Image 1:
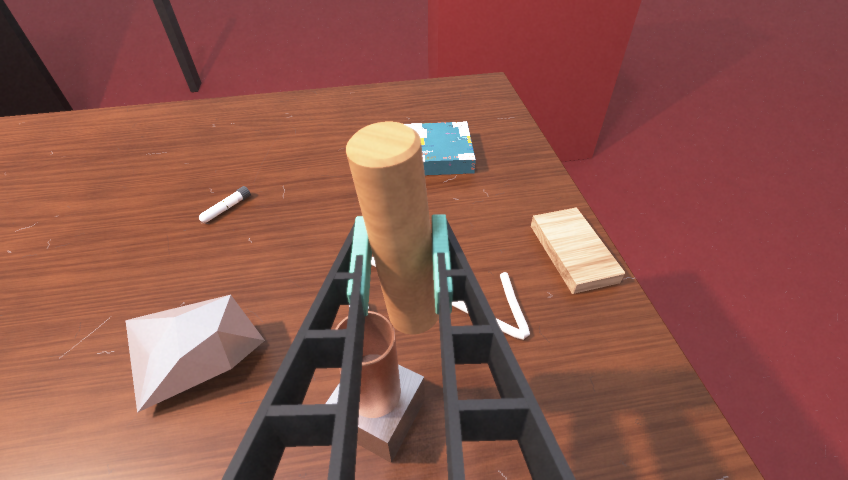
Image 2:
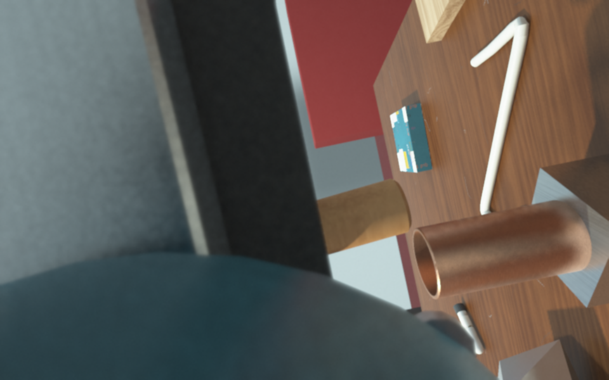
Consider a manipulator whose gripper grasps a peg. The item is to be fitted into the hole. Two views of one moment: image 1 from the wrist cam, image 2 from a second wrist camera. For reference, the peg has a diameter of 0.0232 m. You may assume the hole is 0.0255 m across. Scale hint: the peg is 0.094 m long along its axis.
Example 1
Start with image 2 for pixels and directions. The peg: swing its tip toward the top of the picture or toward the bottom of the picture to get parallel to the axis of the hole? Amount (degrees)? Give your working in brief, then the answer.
Tip at [402, 204]
30 mm back along its center line: [332, 224]
If it were straight, that would be at [331, 218]
The difference has a component of 5.6 px toward the bottom of the picture
At about 2.4 px/mm, that's 5.6 / 2.4 = 2.3 mm
Its tail end leans asin(2.3 / 30) = 4° that way, so its tip points toward the top of the picture
=> 4 deg down
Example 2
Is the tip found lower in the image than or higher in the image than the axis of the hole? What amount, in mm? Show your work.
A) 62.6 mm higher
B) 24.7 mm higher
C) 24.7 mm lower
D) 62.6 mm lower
Tip at [402, 204], hole at [424, 262]
Gap along the axis ≈ 2.1 mm
Pushed straight in, it lands at [407, 203]
Its miss has a component of 62.0 px toward the top of the picture
Scale that way ≈ 2.51 px/mm
Offset = 62.0 / 2.51 = 24.7 mm
=> B
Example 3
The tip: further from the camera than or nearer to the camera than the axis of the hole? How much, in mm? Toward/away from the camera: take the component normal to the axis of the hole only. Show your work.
Image 2: tip at [402, 204], hole at [424, 262]
Image 1: tip at [414, 314], hole at [363, 336]
Let g be the gap along the axis, d the offset away from image 2's camera, and s the offset downward in image 2
s ≈ -24.7 mm
In image 2 it looks 2.3 mm out along the axis: 0.97 g + 0.24 d + 0.02 s = 2.3
In image 1 it looks 4.5 mm out along the axis: 0.54 g + 0.84 d - 0.03 s = 4.5
Solving: g = 2.1 mm, d = 3.1 mm
=> 3.1 mm further
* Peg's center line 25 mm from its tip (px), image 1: [408, 280]
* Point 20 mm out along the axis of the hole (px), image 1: [358, 310]
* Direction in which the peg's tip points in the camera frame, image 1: [0.09, 0.69, 0.72]
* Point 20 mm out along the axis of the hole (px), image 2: [374, 273]
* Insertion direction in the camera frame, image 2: [0.98, -0.20, -0.02]
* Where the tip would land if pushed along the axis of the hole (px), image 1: [414, 316]
